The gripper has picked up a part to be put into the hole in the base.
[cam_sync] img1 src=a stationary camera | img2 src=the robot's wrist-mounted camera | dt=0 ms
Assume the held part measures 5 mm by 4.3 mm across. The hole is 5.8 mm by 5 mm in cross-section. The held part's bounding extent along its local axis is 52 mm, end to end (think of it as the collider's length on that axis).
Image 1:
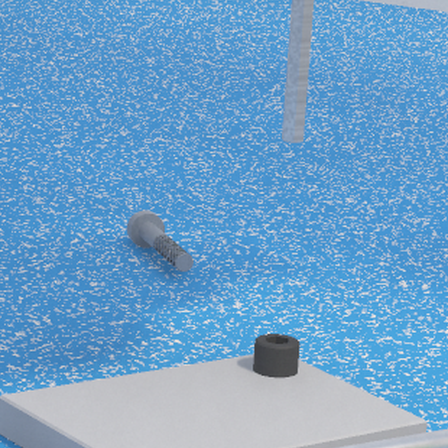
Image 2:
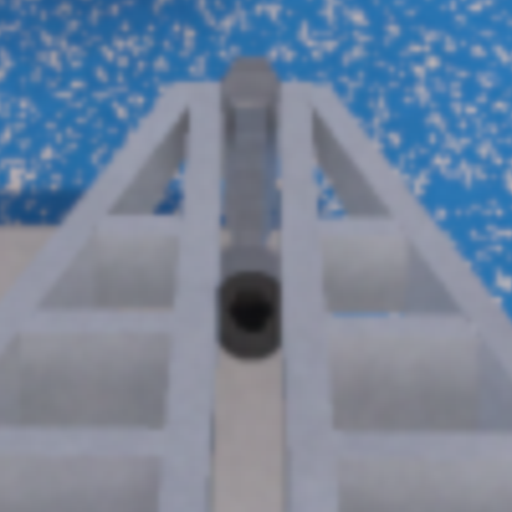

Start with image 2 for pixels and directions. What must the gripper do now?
It's lined up and straight, so guide it straight in.
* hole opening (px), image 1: (277, 340)
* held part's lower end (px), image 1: (292, 140)
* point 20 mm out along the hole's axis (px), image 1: (283, 252)
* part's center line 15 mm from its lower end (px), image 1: (297, 71)
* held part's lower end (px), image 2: (249, 228)
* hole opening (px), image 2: (250, 310)
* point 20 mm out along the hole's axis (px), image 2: (250, 276)
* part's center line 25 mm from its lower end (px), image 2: (250, 166)
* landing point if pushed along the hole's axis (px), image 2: (250, 312)
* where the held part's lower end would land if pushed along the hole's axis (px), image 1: (278, 340)
